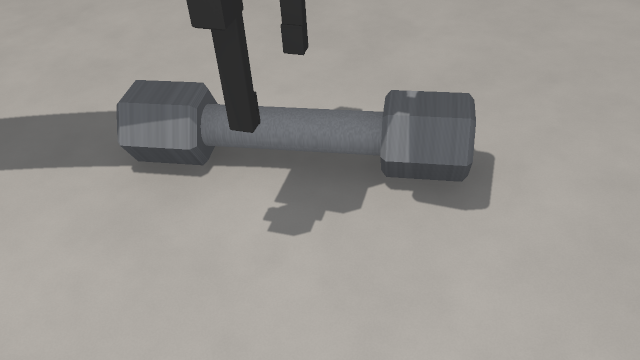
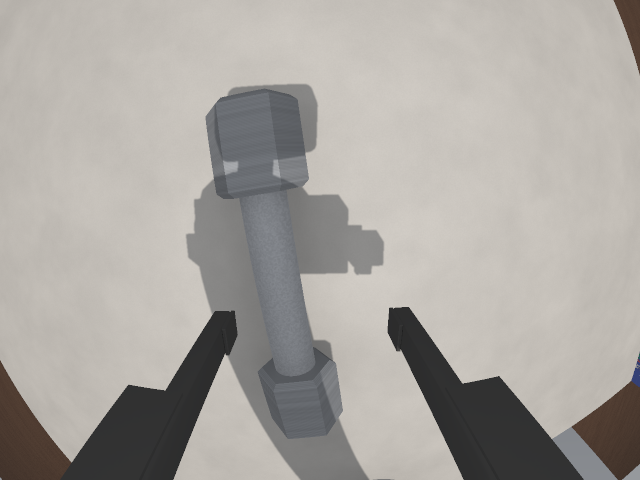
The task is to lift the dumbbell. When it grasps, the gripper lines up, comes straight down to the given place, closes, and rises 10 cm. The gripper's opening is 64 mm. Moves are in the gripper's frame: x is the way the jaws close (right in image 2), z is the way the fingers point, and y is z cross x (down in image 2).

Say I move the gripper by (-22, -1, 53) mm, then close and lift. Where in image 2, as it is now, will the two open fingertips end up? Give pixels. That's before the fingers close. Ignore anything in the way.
(219, 279) and (328, 278)

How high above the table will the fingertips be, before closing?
6 mm

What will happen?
It's held firmly, and lifts cleanly.
